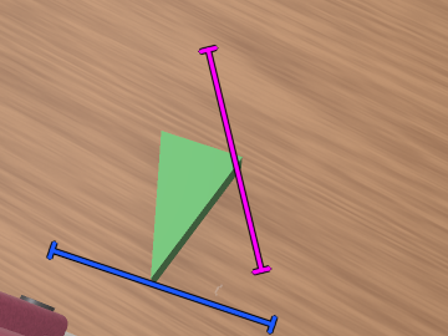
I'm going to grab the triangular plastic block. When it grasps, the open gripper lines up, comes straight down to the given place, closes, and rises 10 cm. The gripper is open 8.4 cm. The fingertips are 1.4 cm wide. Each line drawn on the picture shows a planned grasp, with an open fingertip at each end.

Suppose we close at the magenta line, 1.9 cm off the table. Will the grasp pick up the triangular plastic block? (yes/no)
no
